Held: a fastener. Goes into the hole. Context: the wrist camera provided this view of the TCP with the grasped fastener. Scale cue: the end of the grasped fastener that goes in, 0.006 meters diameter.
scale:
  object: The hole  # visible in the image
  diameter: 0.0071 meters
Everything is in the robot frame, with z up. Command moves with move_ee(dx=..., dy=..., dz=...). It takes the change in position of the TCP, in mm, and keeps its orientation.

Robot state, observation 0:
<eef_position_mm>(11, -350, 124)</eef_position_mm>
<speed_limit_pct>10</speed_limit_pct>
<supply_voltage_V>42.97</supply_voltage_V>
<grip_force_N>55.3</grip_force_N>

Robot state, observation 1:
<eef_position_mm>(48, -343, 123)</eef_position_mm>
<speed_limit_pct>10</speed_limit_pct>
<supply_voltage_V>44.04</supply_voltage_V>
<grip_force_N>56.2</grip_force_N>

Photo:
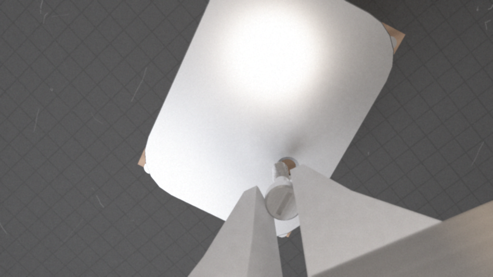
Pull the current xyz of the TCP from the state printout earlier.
(48, -343, 123)

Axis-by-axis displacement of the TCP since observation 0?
(37, 7, -1)

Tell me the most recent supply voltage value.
44.04 V
